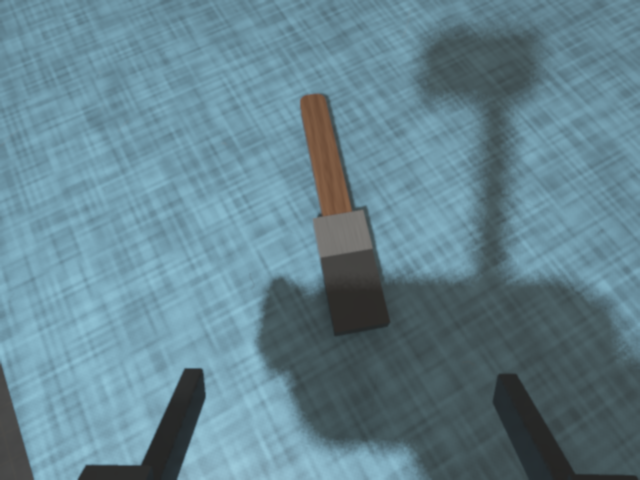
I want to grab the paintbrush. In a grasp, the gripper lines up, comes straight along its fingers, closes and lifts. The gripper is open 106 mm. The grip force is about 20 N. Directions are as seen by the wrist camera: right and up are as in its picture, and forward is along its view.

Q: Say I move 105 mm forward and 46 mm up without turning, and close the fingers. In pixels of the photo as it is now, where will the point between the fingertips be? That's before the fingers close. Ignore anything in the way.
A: (337, 252)

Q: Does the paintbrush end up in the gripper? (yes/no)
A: yes

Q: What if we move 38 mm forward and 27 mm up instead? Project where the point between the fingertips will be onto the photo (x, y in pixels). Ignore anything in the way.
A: (343, 298)

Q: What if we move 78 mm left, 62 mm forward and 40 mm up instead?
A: (185, 265)

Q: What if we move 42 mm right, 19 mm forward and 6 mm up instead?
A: (449, 354)

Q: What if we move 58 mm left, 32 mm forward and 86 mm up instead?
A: (211, 164)

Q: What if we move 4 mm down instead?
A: (349, 394)
